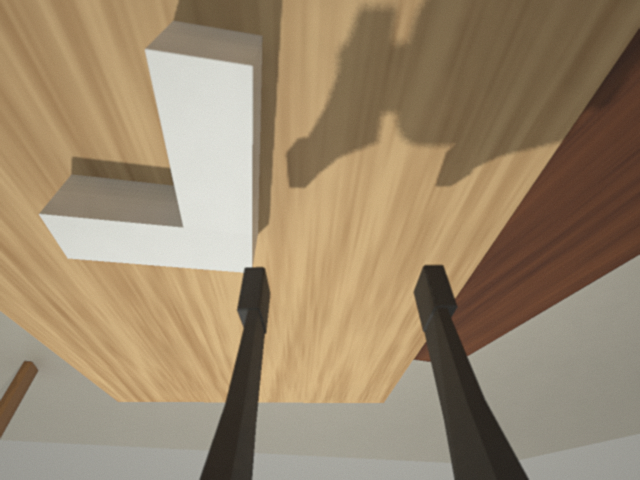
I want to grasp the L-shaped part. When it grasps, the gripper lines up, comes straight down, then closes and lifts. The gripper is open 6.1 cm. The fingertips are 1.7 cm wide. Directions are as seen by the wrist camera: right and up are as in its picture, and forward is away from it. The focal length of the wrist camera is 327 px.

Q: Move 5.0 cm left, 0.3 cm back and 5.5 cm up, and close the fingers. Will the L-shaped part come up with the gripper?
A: Yes.
